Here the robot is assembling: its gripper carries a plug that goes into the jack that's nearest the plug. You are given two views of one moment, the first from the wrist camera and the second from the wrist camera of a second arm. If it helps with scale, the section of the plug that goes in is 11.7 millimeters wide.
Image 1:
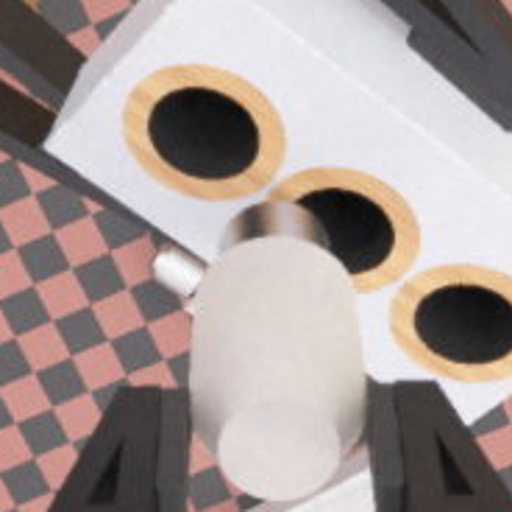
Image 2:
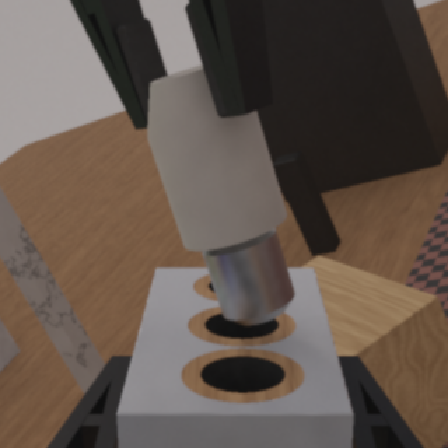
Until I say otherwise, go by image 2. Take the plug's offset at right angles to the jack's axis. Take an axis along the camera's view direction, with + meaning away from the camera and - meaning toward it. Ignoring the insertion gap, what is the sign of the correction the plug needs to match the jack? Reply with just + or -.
+
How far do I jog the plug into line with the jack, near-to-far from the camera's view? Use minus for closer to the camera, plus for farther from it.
+5.5 mm
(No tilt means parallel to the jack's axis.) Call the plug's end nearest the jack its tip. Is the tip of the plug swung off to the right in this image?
Yes.
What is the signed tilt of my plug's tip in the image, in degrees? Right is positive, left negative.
17°
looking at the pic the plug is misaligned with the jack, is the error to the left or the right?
to the right
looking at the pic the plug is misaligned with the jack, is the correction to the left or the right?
to the left
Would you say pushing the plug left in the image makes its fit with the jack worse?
No
